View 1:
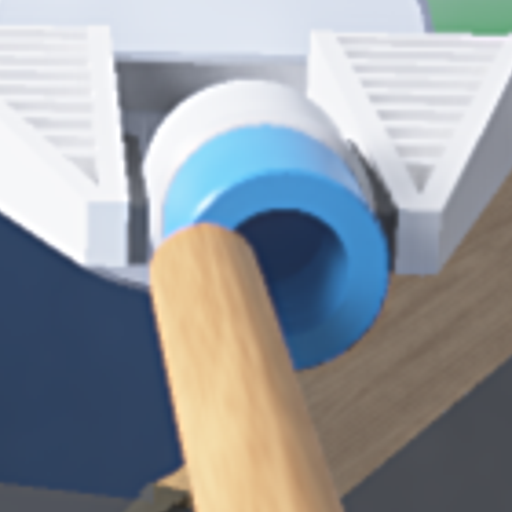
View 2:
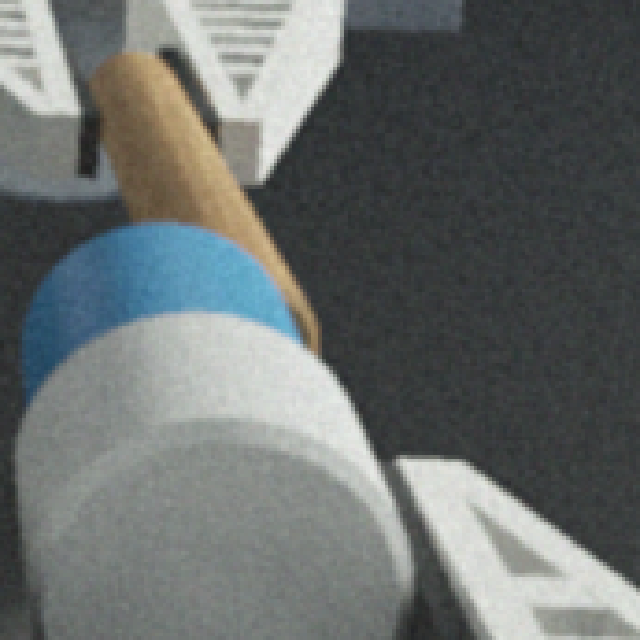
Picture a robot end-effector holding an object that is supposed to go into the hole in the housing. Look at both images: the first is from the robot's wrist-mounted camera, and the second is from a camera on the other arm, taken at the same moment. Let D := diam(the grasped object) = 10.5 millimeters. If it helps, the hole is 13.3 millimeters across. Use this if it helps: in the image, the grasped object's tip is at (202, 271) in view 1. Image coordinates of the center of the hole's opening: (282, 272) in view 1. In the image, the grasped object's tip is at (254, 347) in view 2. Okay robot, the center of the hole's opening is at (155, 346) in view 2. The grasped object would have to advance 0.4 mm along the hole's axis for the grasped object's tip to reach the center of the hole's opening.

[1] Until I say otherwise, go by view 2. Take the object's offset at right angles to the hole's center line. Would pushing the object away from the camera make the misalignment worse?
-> Yes
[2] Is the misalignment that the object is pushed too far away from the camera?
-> Yes
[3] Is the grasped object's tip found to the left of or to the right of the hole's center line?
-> Right
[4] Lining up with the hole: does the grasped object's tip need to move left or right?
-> Left
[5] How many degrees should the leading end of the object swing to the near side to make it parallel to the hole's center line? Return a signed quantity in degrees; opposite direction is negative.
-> -3
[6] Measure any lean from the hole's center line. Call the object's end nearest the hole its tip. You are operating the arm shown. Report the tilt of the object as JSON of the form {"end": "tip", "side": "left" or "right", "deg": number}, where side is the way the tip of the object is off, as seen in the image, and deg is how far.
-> {"end": "tip", "side": "right", "deg": 3}
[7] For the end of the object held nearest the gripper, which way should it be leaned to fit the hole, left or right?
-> right
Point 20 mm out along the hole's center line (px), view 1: (307, 340)
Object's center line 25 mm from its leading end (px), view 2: (202, 240)
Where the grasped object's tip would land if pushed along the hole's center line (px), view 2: (255, 350)
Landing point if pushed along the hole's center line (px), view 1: (202, 270)
